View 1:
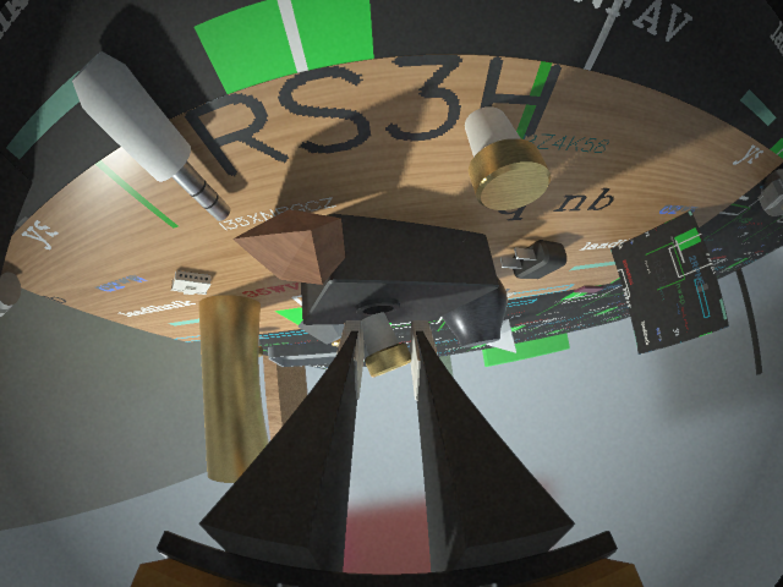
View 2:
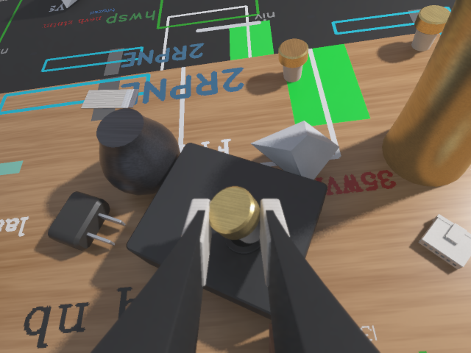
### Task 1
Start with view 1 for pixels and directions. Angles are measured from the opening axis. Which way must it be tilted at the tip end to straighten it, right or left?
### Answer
right
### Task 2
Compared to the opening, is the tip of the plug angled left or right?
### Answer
Left.
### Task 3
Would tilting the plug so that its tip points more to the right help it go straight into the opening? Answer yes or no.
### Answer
yes
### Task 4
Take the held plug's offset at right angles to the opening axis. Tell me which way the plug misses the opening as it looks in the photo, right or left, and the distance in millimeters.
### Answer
Left, 3.6 millimeters
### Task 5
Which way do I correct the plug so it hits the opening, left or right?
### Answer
right
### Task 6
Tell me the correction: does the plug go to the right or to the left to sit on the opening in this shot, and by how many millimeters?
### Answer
To the right, 3.6 millimeters
